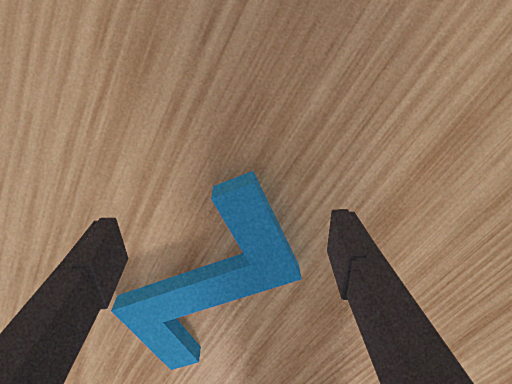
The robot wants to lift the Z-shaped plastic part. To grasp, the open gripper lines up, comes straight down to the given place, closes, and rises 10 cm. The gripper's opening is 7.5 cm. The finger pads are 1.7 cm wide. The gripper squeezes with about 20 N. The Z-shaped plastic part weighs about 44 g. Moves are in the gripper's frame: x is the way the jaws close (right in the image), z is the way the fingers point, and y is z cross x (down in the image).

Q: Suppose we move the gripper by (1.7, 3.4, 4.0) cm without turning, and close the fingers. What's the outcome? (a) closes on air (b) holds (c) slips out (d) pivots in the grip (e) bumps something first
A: b

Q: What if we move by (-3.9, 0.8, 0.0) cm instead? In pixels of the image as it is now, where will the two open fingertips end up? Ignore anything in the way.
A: (25, 258) and (224, 251)

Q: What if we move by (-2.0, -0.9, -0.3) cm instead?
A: (56, 227) and (275, 219)

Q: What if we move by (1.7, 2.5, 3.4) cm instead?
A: (191, 232) and (344, 226)

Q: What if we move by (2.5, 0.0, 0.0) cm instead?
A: (192, 236) and (397, 228)

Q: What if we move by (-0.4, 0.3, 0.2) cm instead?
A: (114, 240) and (315, 233)

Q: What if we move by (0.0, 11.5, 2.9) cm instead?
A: (181, 351) and (301, 346)
